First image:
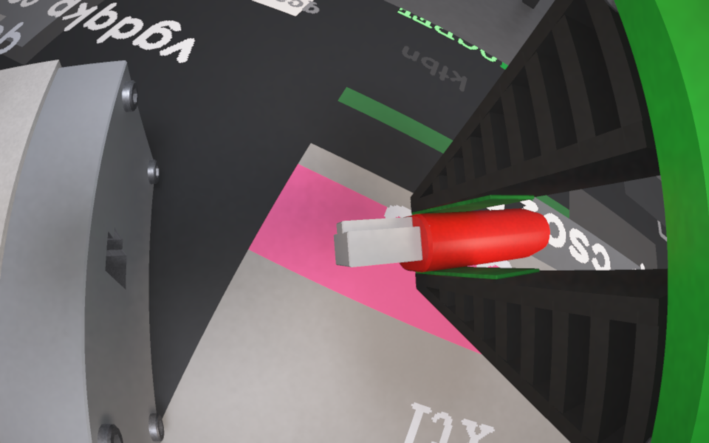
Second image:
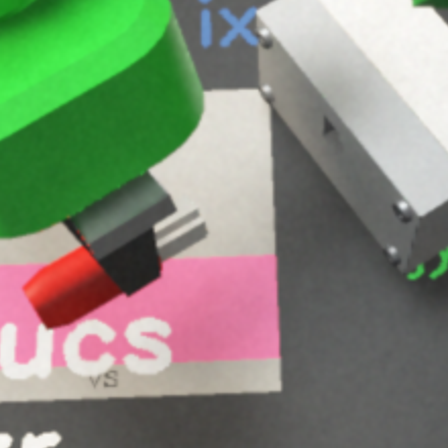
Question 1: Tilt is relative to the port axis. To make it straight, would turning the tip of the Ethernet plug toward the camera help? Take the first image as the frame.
Yes
